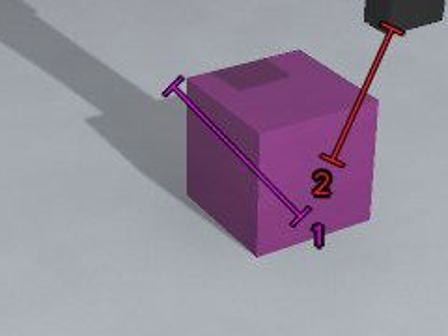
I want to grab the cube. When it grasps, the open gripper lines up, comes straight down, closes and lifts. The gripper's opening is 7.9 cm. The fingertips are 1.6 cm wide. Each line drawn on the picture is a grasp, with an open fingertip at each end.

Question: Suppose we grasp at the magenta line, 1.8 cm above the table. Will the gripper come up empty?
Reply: No
